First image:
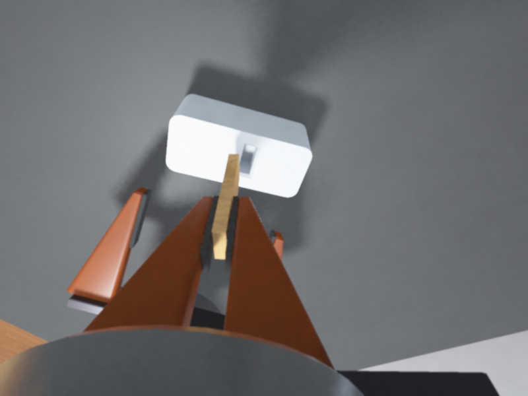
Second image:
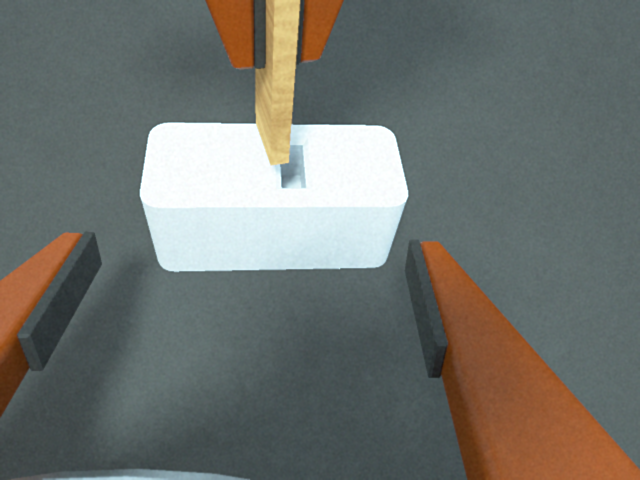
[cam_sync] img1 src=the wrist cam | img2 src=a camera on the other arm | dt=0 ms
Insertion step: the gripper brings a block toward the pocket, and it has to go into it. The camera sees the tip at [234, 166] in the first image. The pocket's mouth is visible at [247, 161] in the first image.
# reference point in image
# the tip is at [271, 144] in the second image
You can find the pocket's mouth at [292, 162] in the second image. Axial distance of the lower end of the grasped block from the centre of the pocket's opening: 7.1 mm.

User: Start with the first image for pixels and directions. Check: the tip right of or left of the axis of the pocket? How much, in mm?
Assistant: 6.0 mm left
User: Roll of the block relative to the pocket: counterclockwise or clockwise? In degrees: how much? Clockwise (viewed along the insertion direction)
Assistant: 14 degrees counterclockwise
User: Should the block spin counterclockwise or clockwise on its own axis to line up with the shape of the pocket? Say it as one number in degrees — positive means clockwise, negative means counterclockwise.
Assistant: 14
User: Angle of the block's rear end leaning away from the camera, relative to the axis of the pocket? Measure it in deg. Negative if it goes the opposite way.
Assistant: 3
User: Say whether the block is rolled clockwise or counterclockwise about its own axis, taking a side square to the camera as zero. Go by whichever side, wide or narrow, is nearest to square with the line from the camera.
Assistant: counterclockwise
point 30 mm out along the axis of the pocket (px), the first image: [243, 196]
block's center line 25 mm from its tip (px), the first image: [228, 199]
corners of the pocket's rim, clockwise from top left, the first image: [244, 145], [257, 149], [249, 176], [236, 173]
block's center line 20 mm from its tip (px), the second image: [273, 86]
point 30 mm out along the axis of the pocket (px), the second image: [298, 72]
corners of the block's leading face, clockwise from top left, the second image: [255, 125], [273, 122], [288, 163], [270, 166]
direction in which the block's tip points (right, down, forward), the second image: [-0.10, 0.54, 0.83]
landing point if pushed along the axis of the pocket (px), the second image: [271, 162]
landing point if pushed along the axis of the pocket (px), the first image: [235, 159]
